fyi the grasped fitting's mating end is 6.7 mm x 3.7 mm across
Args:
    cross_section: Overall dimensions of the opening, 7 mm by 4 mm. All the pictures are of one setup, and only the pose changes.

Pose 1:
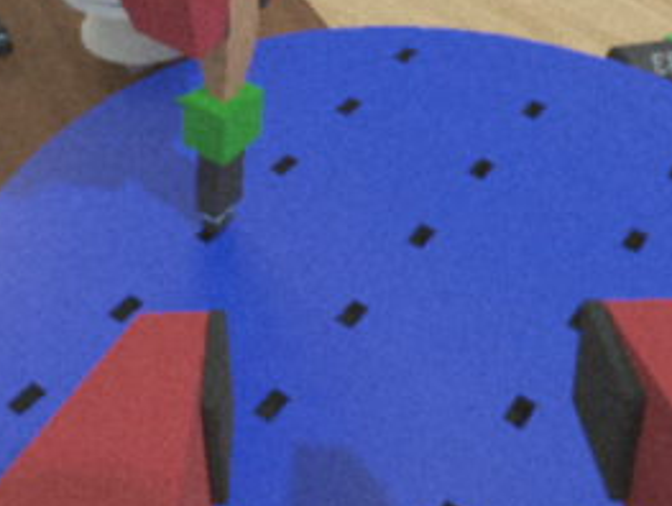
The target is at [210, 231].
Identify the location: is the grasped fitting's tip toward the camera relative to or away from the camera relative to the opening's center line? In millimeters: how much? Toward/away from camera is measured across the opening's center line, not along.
away, 2 mm

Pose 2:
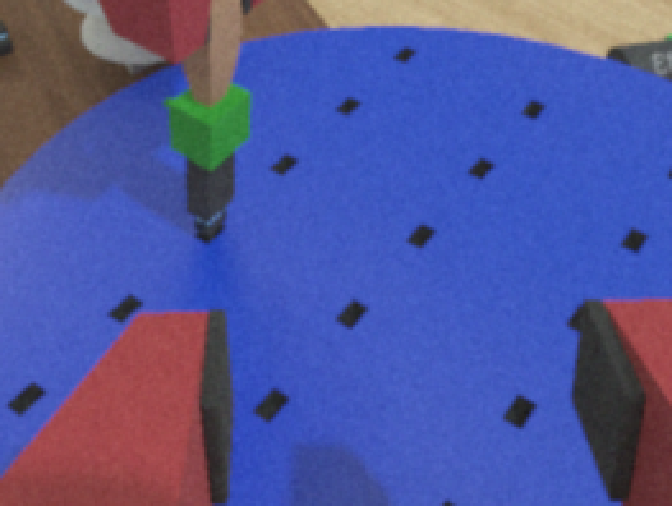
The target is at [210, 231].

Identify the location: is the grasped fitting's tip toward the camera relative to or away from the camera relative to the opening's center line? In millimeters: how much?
0 mm

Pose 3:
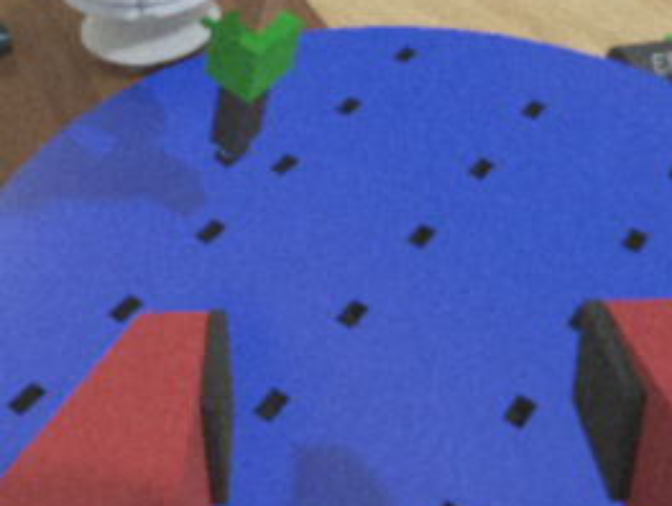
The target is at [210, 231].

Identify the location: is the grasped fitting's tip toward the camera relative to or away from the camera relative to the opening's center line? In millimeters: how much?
toward, 2 mm

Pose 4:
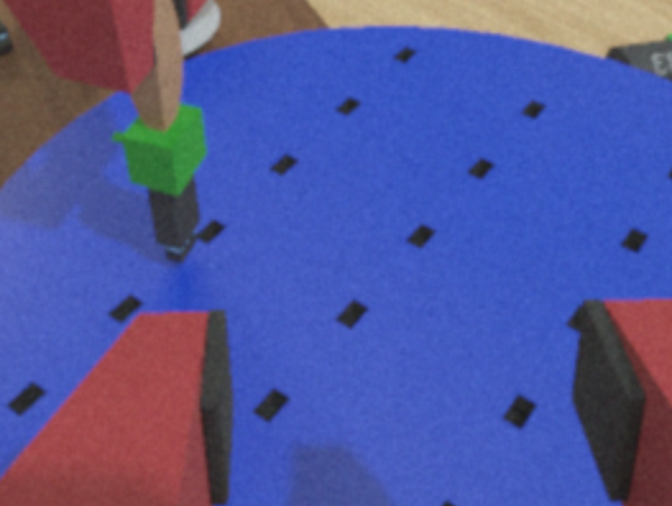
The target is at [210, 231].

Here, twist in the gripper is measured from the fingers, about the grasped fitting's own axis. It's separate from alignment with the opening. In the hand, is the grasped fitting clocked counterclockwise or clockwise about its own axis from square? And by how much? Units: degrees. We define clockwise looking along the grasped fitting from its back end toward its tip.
0°

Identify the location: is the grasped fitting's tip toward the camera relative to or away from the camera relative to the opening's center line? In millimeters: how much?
toward, 8 mm

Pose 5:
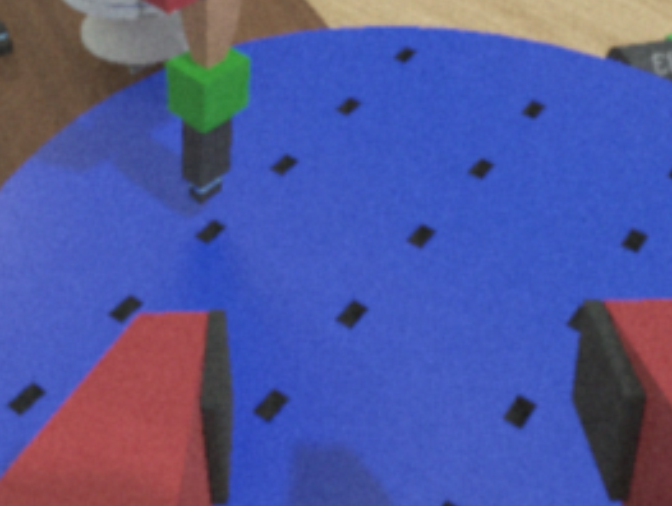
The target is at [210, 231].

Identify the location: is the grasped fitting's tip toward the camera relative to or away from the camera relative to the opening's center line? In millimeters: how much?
away, 4 mm

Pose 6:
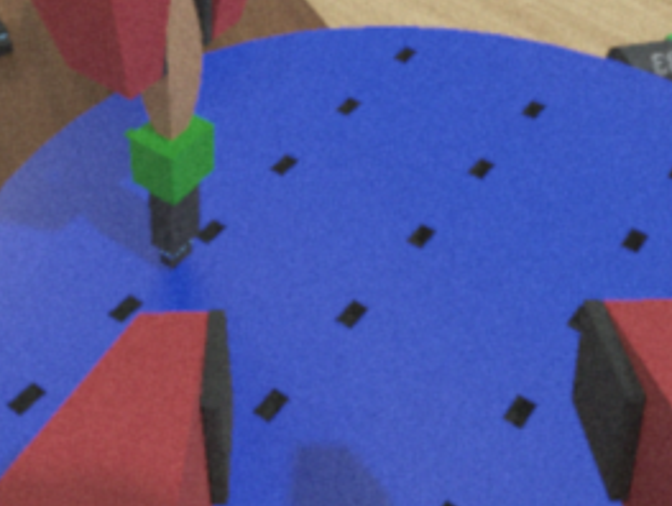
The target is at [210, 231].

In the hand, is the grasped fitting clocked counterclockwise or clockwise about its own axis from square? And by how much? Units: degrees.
counterclockwise, 1°

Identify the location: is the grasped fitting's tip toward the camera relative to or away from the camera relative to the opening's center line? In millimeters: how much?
toward, 9 mm
